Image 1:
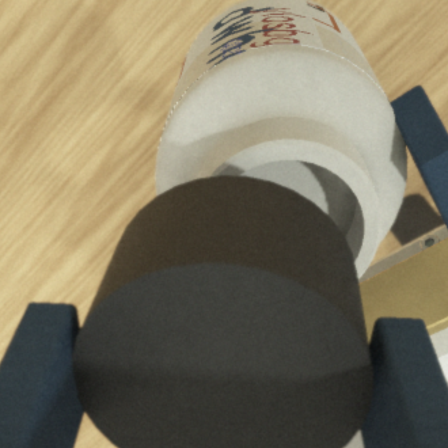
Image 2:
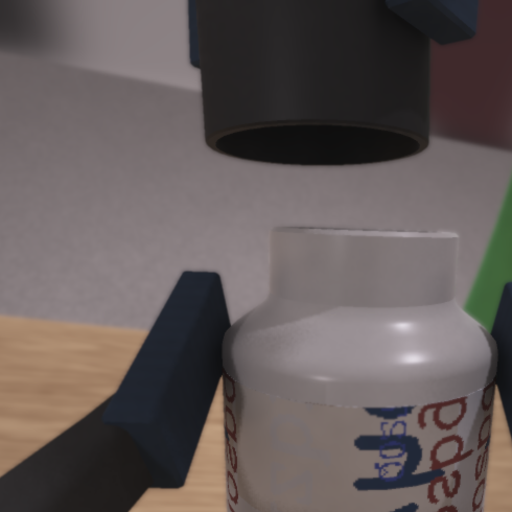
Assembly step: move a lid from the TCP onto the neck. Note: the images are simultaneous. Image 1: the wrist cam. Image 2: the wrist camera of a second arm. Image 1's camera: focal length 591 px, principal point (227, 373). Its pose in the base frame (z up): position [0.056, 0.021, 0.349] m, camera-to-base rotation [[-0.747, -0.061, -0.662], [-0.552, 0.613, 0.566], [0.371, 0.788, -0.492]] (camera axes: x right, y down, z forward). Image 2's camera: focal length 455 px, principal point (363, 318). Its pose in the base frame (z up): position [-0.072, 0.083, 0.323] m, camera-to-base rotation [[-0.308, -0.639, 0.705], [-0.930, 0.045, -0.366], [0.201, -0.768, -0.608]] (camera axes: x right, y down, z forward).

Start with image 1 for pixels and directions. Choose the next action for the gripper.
Swing the lid's rear end 3° to the right, pivoting on its leading end. Shift the lid 8.0 mm to the right and 1.5 mm nearer to the camera. Then push it straight on.
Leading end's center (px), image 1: (233, 292)
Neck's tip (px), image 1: (284, 237)
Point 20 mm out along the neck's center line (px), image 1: (291, 312)
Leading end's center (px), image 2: (319, 149)
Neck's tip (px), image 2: (364, 229)
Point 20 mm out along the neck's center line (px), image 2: (368, 95)
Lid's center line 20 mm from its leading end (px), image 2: (316, 13)
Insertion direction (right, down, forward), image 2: [-0.03, 0.98, 0.20]
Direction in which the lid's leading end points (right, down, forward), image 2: [0.01, 0.99, 0.17]
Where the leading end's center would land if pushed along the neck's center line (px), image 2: (318, 227)
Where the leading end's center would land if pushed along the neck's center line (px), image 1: (234, 248)
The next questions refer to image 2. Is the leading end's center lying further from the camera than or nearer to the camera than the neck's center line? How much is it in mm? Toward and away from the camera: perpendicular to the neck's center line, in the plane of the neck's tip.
Further, 3.2 mm
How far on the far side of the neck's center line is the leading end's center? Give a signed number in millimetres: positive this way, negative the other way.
+3.2
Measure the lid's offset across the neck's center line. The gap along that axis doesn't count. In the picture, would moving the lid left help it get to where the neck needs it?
No
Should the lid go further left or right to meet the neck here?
right
